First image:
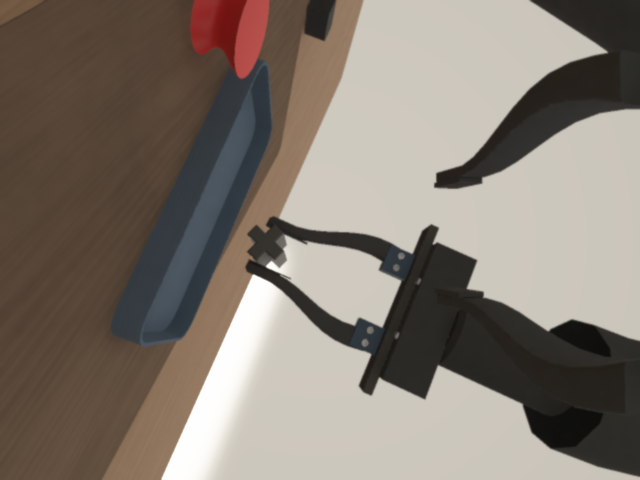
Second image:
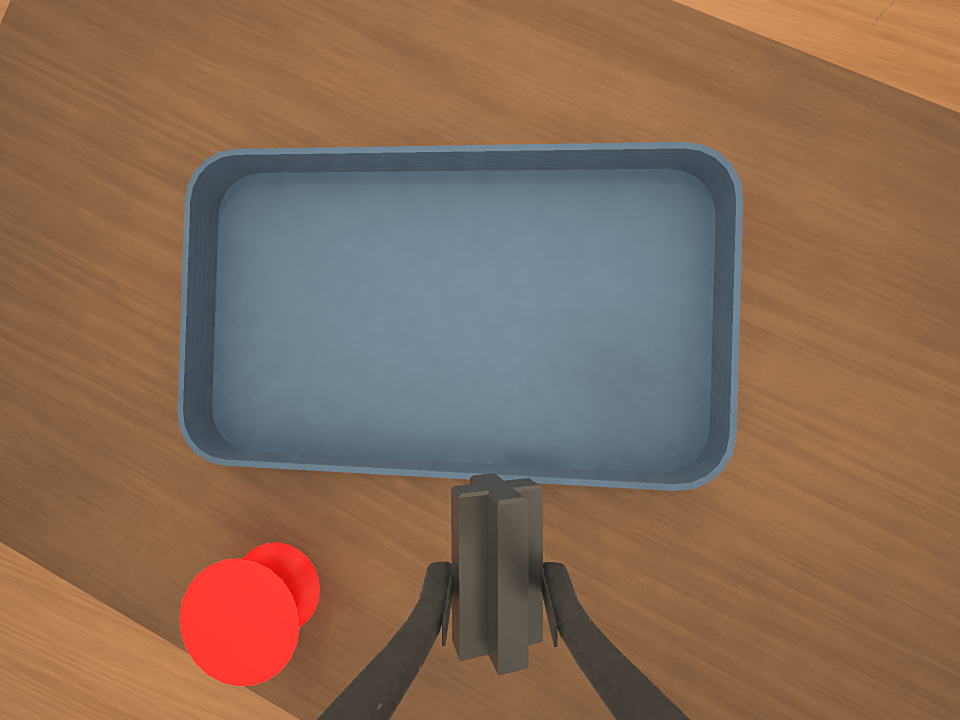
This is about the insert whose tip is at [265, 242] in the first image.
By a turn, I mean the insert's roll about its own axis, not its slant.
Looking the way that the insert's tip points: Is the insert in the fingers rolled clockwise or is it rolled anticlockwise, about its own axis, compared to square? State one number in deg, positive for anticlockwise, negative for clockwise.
+18.7
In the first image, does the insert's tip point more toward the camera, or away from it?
Toward
